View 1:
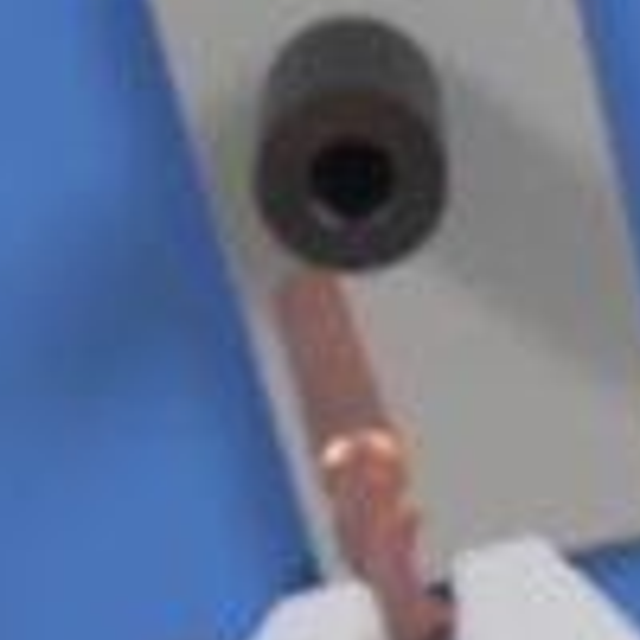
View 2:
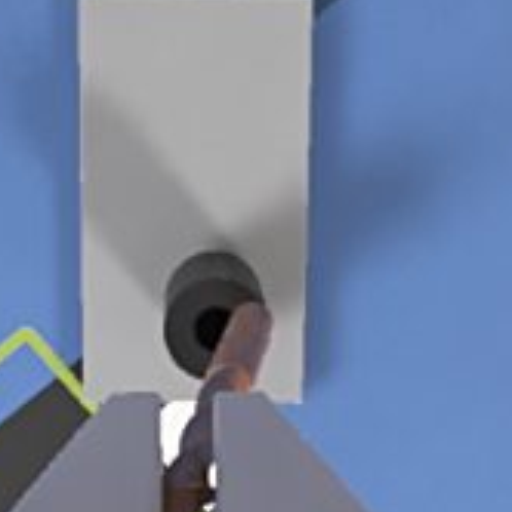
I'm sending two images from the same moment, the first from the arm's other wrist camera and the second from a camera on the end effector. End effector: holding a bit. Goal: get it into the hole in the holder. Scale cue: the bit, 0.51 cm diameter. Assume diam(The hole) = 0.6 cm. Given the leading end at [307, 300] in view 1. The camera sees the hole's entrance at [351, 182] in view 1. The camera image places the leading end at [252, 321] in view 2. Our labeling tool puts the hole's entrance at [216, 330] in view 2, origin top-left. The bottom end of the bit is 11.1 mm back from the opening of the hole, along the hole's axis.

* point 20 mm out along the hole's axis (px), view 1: [350, 282]
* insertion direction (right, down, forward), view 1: [-0.05, -0.44, 0.90]
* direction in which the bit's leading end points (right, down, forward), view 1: [-0.17, -0.41, 0.90]
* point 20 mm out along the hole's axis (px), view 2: [220, 370]
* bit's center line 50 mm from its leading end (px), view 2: [206, 444]
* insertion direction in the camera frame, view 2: [-0.03, -0.26, 0.96]
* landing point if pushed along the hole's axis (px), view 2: [248, 302]
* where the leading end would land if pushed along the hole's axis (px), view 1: [310, 244]
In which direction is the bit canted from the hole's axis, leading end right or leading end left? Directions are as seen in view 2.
right
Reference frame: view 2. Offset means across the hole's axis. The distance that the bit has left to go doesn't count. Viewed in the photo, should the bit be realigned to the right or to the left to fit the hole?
Left
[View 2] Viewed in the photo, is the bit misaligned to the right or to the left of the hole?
Right
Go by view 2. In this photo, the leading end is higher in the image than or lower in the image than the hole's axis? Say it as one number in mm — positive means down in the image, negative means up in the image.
-3.7
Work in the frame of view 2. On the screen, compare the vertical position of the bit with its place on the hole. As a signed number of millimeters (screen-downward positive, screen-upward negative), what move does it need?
+3.7 mm
